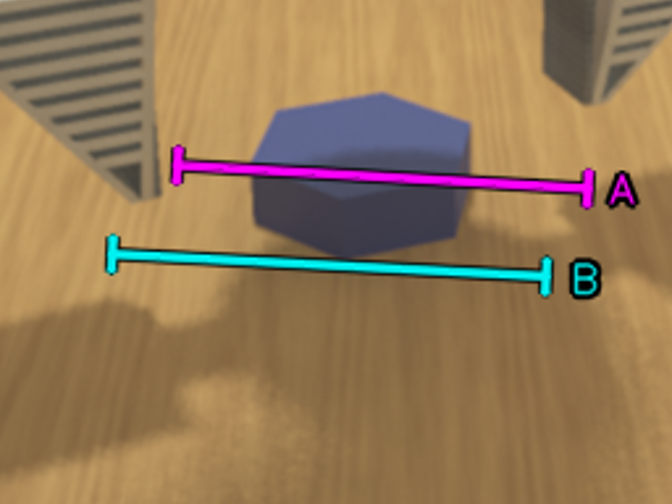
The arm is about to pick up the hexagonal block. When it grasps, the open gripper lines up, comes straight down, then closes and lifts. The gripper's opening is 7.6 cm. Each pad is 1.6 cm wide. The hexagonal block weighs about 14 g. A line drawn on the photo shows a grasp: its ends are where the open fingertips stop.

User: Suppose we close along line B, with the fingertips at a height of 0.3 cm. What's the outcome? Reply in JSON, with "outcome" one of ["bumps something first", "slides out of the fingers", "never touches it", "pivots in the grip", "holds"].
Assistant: {"outcome": "slides out of the fingers"}
